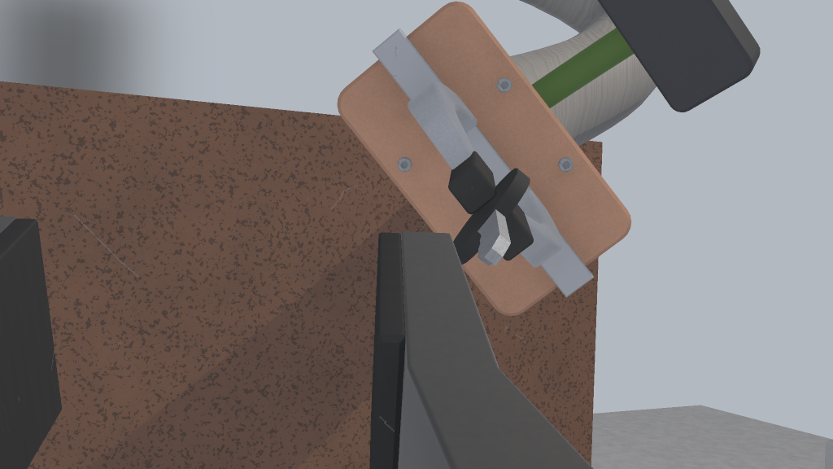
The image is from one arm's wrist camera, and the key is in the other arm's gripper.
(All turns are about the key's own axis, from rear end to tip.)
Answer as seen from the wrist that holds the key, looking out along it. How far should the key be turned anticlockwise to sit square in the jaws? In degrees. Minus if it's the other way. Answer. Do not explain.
+13
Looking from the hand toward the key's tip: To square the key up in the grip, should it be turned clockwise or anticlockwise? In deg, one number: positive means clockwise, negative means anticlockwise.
-13
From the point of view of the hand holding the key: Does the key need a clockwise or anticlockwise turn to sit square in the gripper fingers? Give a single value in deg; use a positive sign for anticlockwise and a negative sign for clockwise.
+13
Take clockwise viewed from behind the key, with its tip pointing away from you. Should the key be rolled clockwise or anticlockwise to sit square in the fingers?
Anticlockwise
